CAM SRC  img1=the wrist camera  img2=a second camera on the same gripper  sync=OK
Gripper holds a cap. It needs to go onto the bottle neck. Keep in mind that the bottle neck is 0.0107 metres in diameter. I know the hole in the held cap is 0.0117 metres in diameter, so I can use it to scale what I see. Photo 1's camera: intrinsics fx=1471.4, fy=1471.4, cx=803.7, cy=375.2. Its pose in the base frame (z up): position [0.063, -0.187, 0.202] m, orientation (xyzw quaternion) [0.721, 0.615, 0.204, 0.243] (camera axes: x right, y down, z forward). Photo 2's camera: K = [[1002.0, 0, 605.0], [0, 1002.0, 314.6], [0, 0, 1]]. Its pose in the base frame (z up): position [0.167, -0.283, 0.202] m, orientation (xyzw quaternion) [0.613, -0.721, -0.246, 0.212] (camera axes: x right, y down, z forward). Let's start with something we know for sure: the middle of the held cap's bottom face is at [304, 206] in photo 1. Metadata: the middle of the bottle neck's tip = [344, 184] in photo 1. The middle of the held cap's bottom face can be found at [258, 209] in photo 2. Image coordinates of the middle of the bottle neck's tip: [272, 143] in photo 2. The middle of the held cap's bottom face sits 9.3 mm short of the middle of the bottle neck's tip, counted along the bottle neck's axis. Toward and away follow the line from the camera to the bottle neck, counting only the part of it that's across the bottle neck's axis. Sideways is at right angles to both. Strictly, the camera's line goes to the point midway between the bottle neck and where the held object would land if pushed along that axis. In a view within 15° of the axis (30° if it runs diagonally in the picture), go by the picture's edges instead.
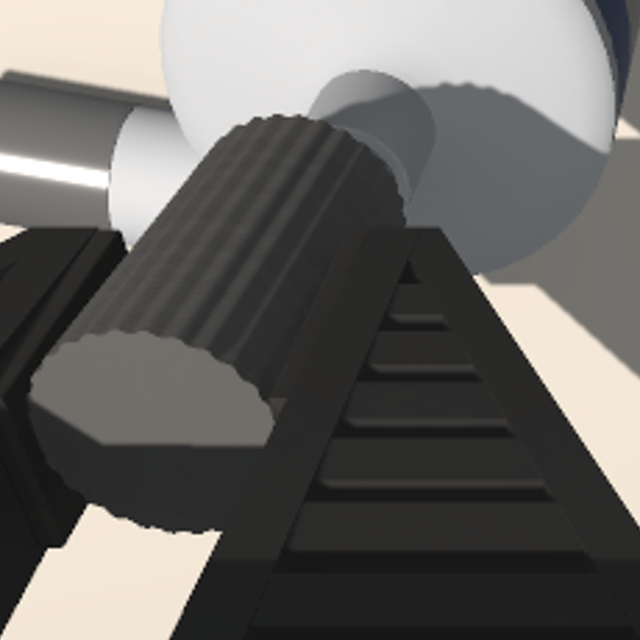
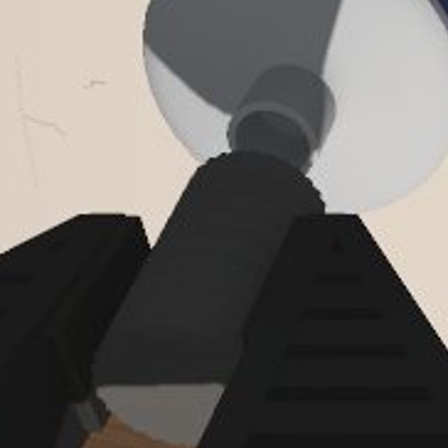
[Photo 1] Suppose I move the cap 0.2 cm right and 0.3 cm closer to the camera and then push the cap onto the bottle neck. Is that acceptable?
Not yet. That move goes the wrong way. Swing the cap's rear end 2 deg right, pivoting on its leading end. Shift the cap 0.2 cm right and 0.3 cm farther from the camera. Then push it straight on.
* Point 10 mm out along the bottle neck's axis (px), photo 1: [312, 248]
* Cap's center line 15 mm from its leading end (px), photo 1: [238, 311]
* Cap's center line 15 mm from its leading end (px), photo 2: [222, 292]
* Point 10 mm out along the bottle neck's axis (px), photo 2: [249, 187]
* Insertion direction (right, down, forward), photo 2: [0.00, -0.61, 0.79]
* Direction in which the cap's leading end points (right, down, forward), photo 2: [-0.03, -0.64, 0.77]
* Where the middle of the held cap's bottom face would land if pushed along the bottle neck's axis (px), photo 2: [278, 168]
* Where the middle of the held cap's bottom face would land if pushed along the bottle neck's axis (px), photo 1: [336, 148]
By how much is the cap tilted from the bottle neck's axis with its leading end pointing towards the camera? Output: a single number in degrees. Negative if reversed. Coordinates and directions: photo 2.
1
